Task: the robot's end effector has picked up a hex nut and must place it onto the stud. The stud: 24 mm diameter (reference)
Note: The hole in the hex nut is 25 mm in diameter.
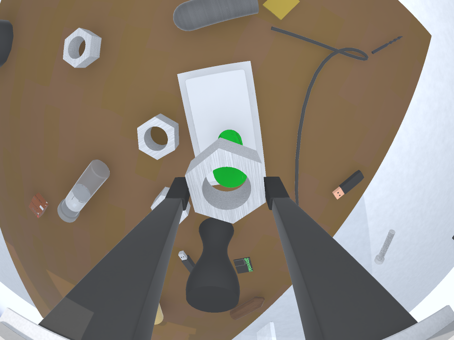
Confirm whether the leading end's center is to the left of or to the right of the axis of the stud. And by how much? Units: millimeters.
Left, 2.7 mm
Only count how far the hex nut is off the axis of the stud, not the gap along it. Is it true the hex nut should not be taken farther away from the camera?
No
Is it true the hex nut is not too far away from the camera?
Yes
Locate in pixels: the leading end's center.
(226, 173)
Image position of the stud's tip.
(230, 172)
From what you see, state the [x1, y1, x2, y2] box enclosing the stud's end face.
[214, 157, 247, 187]
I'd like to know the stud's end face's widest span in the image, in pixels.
33 px
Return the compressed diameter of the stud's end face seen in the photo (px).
30 px
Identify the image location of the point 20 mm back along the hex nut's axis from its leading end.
(226, 189)
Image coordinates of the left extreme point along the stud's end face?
(214, 173)
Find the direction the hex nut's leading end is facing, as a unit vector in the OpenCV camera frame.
[0.00, -0.40, 0.92]
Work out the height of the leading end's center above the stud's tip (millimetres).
12.4 mm
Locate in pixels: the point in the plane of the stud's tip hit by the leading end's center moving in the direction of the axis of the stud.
(226, 165)
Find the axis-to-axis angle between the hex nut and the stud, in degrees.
0°
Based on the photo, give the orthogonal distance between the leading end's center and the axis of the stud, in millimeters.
6.0 mm
